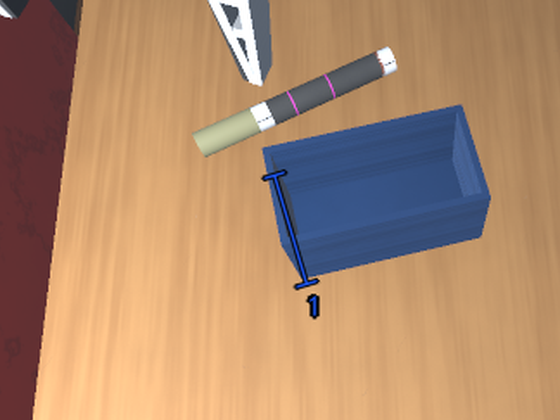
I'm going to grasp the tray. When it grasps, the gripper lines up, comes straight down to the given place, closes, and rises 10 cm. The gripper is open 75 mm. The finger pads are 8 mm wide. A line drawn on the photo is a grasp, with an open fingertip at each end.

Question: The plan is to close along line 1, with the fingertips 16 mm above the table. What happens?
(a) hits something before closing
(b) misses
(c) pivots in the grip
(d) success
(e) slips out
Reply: d
